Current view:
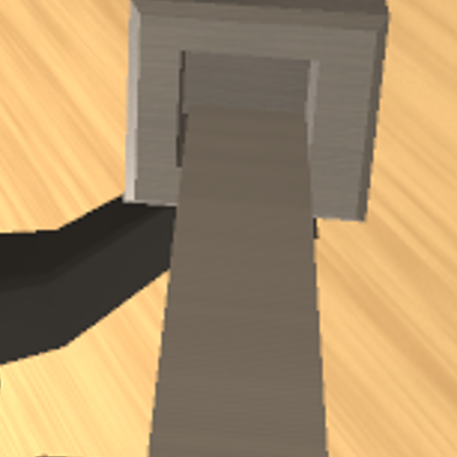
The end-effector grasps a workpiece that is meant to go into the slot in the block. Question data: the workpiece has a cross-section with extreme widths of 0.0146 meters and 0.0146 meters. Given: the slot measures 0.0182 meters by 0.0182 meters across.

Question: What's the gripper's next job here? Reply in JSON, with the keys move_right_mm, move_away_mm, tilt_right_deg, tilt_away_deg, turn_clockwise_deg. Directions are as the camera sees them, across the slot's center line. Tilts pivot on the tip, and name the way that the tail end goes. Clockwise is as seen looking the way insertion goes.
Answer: {"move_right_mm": 0.0, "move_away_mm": -0.2, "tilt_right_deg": 0, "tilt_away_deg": 0, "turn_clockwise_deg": 0}
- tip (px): (244, 156)
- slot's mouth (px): (245, 115)
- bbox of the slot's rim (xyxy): [175, 50, 319, 178]
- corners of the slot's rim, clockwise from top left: (180, 50), (319, 60), (308, 178), (175, 167)
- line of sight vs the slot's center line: 32°
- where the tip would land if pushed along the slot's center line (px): (245, 116)
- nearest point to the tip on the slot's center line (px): (244, 155)
